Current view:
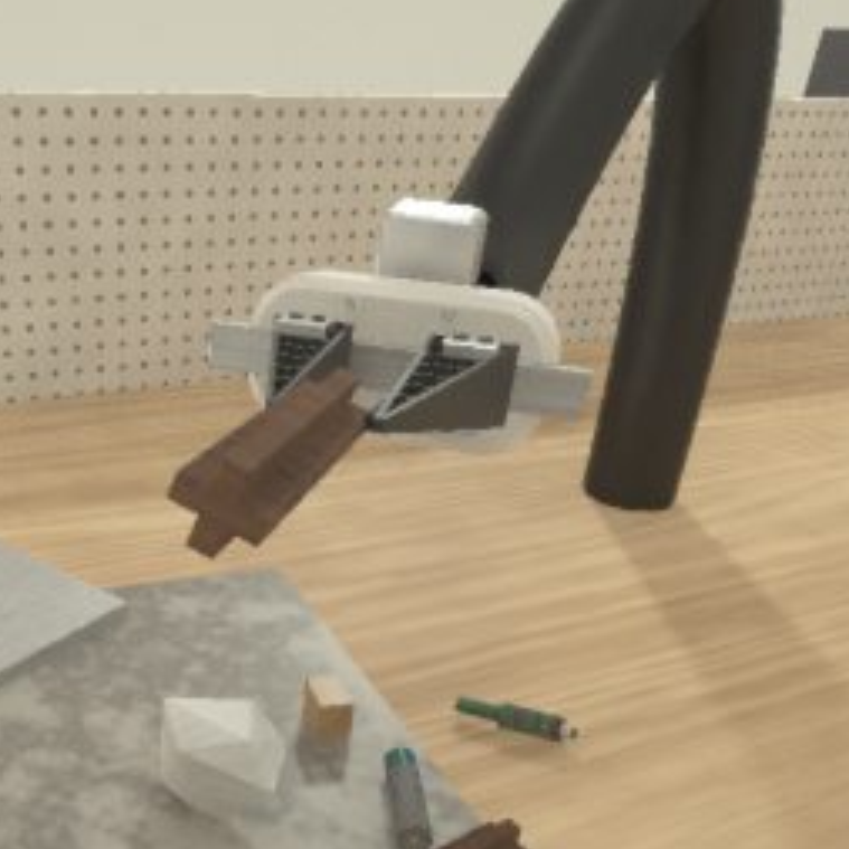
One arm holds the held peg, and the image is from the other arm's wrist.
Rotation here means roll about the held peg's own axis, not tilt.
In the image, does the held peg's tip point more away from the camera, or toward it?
Toward

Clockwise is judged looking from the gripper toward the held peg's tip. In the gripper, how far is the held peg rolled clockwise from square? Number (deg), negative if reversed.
-19

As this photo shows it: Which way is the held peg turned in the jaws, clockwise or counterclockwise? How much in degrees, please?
Clockwise, 19°
